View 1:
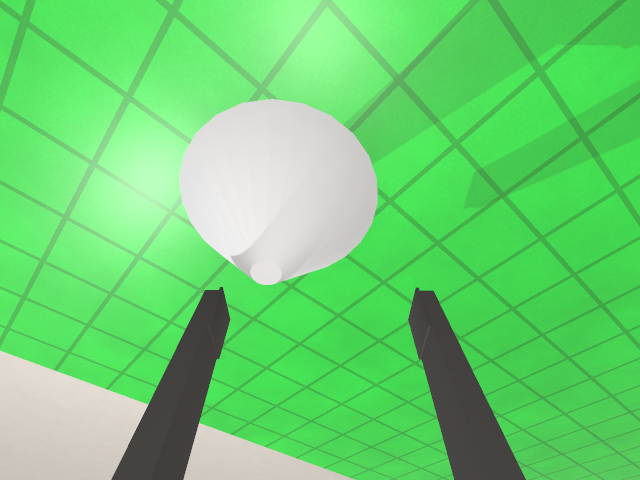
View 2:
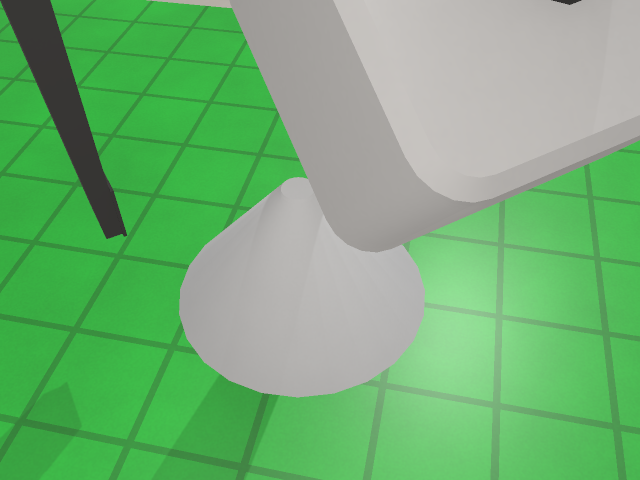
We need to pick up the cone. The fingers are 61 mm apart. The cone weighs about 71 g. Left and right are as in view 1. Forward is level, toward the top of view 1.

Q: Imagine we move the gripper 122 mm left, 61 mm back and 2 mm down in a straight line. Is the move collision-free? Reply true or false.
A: true
